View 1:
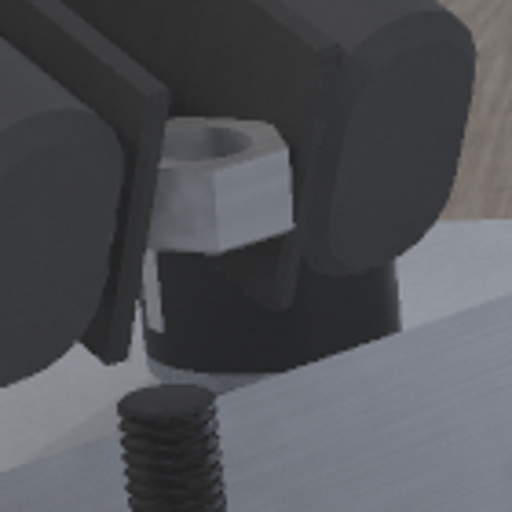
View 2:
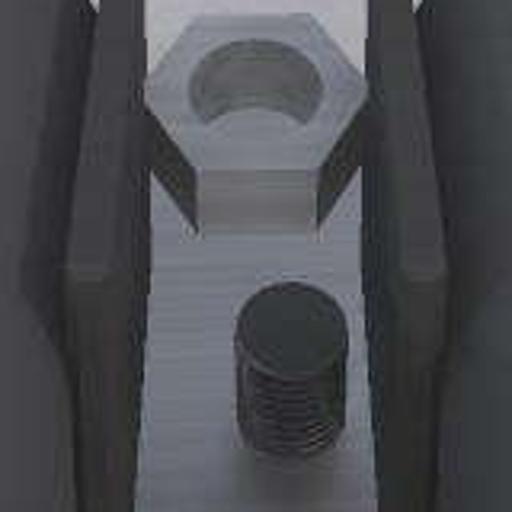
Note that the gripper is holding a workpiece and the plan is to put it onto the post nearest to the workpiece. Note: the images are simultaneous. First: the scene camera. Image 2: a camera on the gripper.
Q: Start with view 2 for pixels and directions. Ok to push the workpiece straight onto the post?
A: No. Swing the workpiece's upper end 4° toward the camera, pivoting on its bottom. Shift the workpiece 1.8 mm right and 3.0 mm toward the camera. Then guide it straight on.
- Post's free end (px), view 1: [165, 397]
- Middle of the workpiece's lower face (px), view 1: [203, 226]
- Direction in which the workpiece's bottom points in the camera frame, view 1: [-0.01, 0.93, 0.37]
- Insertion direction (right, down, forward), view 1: [0.03, 0.94, 0.33]
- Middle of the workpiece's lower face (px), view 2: [255, 158]
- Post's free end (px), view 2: [291, 327]
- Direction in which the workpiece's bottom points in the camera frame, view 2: [0.00, 0.68, 0.73]
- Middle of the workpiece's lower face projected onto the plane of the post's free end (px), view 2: [256, 278]
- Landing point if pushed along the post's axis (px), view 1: [221, 399]
